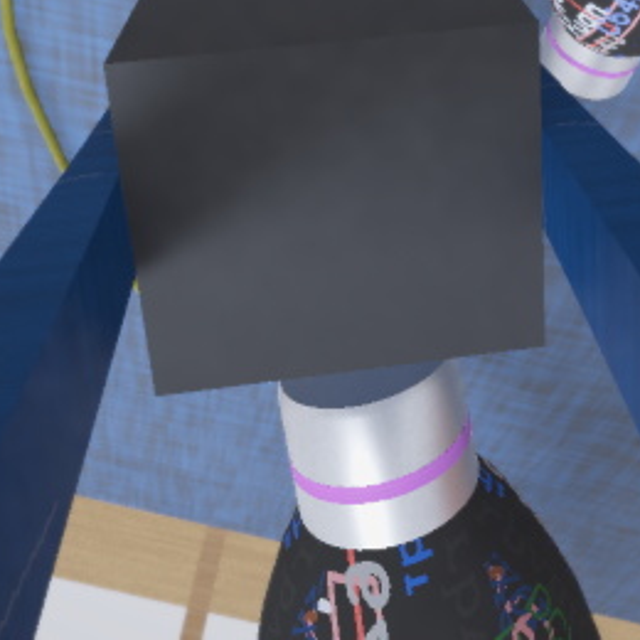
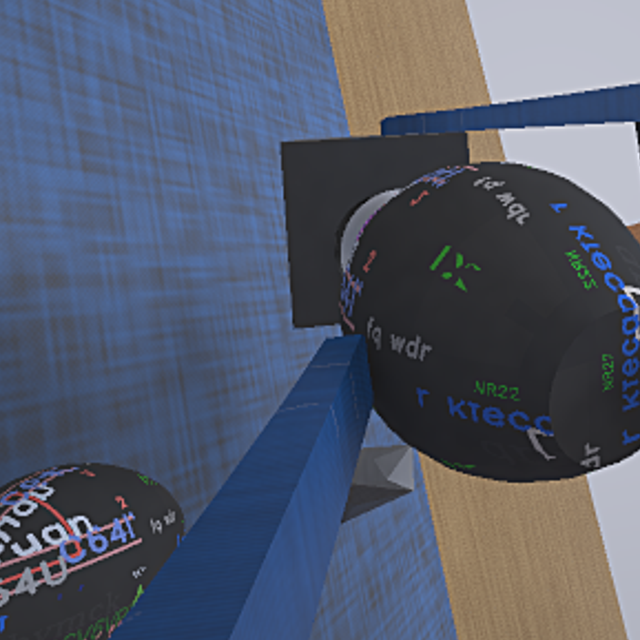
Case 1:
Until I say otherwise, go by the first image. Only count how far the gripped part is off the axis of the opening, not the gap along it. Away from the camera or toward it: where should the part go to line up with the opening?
Away from it
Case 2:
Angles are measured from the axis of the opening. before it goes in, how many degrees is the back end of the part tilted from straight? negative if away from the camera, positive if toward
+18°
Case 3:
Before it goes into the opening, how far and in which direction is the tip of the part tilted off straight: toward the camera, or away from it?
18° away from the camera
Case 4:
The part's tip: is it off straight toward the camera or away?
Away, by 18°.
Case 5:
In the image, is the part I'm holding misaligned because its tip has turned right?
No
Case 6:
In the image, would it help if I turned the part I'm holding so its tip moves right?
Yes
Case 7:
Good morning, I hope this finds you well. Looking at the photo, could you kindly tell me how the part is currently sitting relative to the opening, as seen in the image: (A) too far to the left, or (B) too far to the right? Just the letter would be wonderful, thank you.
A
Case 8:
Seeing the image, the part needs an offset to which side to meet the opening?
The right
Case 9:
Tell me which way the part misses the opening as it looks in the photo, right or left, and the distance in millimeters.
Left, 2.6 millimeters
